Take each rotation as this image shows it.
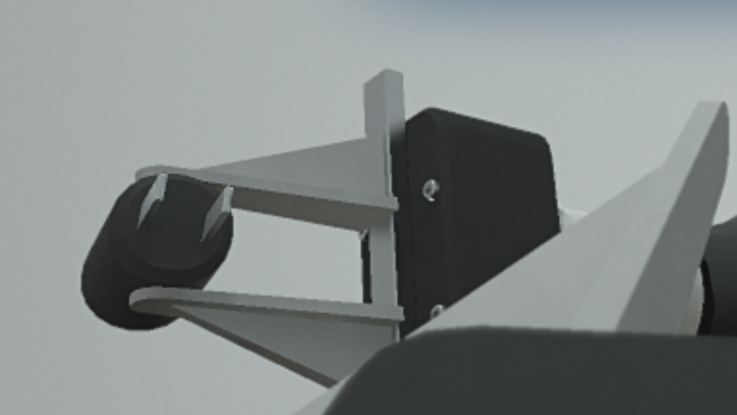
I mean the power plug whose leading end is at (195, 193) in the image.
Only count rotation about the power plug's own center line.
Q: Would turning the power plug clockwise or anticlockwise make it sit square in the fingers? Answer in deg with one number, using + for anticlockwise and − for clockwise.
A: 8
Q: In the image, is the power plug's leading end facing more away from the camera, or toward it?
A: toward
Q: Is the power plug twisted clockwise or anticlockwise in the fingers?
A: clockwise
